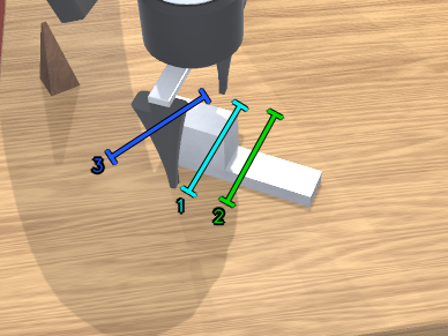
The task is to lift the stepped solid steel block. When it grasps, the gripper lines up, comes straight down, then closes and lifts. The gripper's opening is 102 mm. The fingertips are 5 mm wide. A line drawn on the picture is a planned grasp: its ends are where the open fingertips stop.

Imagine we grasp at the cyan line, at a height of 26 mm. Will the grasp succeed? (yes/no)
yes
